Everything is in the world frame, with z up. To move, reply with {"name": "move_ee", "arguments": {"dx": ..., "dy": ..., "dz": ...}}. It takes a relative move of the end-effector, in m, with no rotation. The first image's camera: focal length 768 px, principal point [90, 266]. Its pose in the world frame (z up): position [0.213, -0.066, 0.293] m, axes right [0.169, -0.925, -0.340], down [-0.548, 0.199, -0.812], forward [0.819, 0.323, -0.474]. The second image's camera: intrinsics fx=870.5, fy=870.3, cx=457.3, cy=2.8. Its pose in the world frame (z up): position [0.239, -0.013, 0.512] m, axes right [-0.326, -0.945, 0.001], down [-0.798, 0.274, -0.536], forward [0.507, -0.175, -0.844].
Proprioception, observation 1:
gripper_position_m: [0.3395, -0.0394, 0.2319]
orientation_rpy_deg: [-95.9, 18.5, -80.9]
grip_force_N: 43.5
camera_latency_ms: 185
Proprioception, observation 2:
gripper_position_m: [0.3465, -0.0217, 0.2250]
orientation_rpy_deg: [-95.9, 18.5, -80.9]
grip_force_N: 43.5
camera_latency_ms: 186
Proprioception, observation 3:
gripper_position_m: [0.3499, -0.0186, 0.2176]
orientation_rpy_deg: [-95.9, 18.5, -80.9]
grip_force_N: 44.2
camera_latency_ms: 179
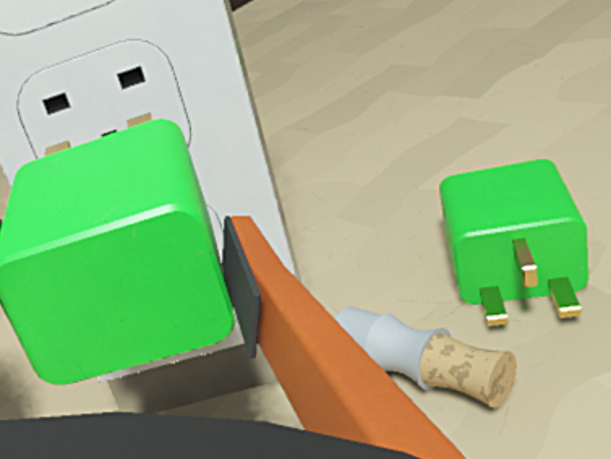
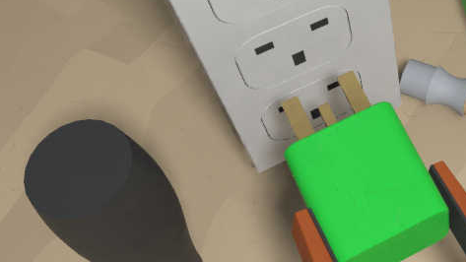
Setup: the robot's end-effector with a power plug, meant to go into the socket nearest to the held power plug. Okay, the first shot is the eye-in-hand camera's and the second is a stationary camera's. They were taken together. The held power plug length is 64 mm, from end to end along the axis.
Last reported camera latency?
179 ms

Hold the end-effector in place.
{"name": "move_ee", "arguments": {"dx": 0.0000, "dy": 0.0000, "dz": 0.0000}}

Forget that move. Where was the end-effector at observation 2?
[0.3465, -0.0217, 0.2250]

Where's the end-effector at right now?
[0.3499, -0.0186, 0.2176]
